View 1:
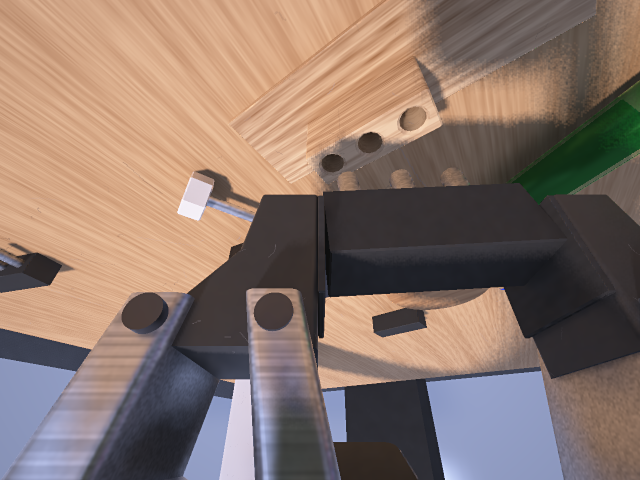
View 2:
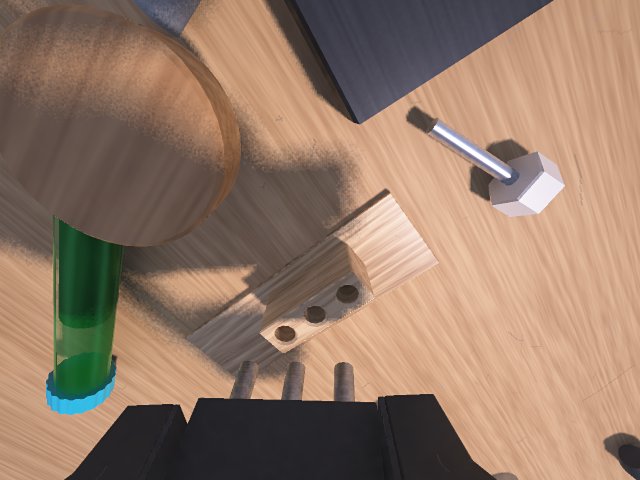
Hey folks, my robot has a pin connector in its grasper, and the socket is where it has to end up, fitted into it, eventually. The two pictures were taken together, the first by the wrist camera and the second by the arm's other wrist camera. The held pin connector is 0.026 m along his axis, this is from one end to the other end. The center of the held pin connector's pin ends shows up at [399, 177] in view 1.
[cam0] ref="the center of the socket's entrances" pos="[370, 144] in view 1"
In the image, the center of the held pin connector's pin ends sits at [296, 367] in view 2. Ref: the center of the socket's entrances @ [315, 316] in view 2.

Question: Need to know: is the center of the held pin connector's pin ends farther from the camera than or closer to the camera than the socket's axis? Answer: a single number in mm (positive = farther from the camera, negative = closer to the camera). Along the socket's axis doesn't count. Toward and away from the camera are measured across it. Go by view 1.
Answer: -1
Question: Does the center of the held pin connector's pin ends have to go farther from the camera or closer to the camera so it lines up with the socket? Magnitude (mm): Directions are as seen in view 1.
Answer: Farther, 1 mm
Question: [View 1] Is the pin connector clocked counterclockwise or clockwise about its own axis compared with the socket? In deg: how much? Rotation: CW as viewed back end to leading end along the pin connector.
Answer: Clockwise, 35 deg
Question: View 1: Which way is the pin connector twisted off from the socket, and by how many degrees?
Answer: Clockwise, 35°
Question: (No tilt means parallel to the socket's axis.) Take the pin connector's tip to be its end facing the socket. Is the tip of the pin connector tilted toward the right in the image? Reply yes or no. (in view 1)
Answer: no
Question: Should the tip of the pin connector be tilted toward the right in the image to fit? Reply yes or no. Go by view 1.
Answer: yes
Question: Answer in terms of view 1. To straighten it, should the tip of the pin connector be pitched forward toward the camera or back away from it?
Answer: The tip should be pitched forward toward the camera.
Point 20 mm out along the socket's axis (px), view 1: [378, 198]
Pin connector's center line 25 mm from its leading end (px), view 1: [435, 264]
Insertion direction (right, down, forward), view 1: [0.00, -0.81, 0.59]
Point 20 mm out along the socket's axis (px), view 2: [314, 373]
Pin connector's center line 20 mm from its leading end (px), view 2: [282, 460]
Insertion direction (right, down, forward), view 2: [0.00, -0.43, 0.90]
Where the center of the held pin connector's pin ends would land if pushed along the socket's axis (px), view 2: [299, 323]
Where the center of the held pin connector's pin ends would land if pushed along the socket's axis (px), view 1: [389, 136]
